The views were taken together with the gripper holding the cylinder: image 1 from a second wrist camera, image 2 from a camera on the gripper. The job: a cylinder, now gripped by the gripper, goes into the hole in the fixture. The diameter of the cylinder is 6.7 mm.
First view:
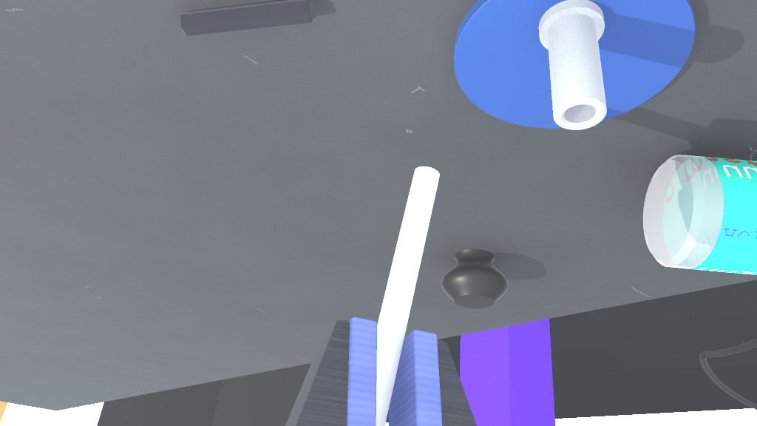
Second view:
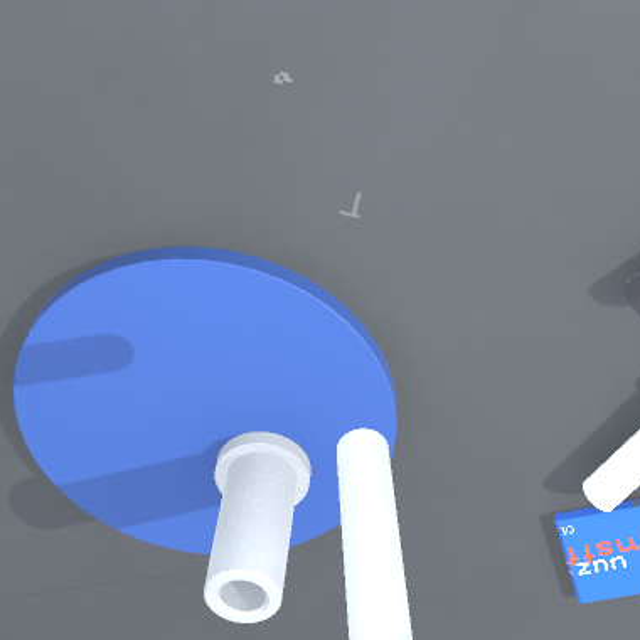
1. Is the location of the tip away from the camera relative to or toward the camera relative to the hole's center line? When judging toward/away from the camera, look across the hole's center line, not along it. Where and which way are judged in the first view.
Away

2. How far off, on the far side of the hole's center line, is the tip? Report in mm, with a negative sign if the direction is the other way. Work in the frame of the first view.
+14.2

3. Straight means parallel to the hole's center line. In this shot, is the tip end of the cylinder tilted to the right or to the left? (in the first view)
It's tilted to the right.

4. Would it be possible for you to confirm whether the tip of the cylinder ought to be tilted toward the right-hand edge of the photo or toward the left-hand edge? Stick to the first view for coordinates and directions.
It ought to be tilted toward the left-hand edge.

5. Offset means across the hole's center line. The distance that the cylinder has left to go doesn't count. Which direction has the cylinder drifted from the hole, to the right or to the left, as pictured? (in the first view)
It has drifted to the left.
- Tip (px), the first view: [427, 173]
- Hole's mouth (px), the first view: [579, 115]
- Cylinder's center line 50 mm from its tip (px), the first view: [383, 361]
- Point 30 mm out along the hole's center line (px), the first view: [591, 231]
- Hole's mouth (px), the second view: [242, 598]
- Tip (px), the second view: [362, 450]
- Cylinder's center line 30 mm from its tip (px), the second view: [377, 605]
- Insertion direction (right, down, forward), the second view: [0.03, -0.64, 0.77]
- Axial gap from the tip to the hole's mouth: 5.4 mm
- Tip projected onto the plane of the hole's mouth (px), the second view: [364, 423]
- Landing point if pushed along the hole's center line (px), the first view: [428, 156]

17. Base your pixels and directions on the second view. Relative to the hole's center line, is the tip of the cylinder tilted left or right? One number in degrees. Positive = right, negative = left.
-5
